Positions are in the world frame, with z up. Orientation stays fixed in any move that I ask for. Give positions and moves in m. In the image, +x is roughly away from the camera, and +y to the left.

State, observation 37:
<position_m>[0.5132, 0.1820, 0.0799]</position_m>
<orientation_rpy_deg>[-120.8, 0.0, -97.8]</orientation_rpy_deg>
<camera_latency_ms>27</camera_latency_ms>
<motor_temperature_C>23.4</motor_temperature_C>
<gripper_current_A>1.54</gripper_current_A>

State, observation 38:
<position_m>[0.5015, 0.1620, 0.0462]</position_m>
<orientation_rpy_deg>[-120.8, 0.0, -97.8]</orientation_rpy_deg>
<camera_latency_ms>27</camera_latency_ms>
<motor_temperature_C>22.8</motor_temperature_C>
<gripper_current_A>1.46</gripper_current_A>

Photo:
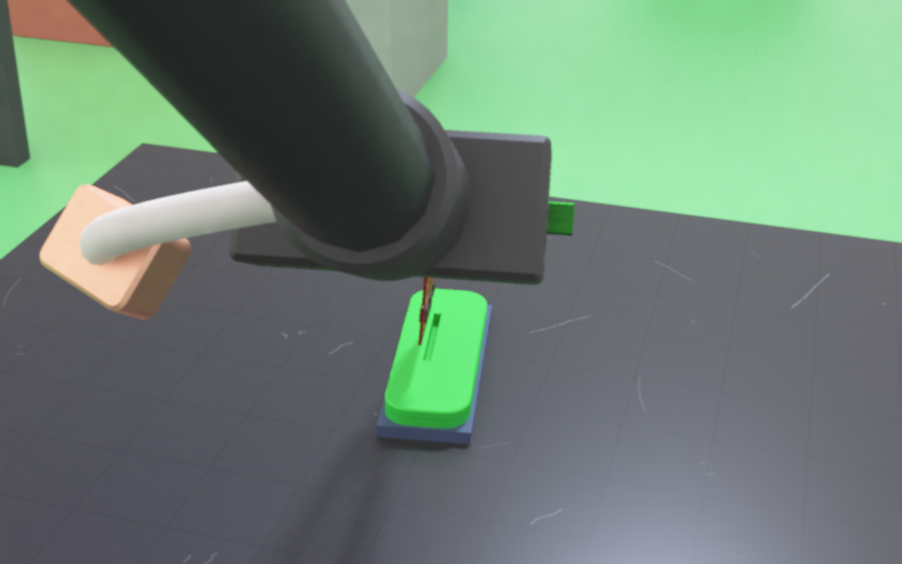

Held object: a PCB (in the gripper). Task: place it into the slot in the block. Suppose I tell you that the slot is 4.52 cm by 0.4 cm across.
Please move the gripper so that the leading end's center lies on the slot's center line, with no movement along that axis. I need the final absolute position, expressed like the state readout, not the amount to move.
[0.5160, 0.1581, 0.0462]
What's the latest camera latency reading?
27 ms
